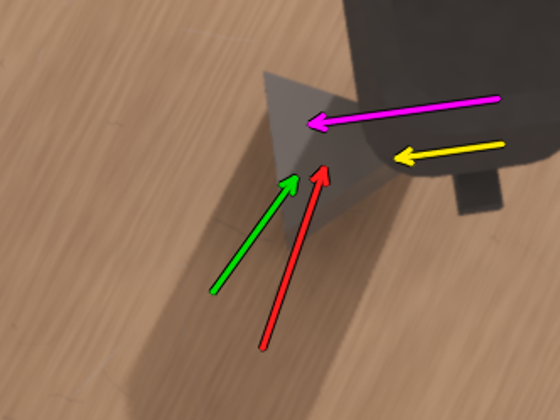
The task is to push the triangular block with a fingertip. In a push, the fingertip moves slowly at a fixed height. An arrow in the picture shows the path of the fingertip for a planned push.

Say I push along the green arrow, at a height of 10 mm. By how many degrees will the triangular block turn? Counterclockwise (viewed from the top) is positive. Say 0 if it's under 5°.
0
